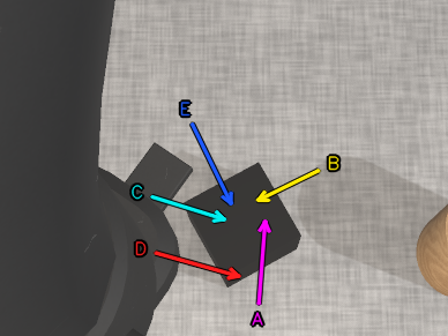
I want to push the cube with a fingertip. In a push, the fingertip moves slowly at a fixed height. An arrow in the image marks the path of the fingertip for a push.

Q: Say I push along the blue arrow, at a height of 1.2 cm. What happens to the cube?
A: It slides along with almost no turn.
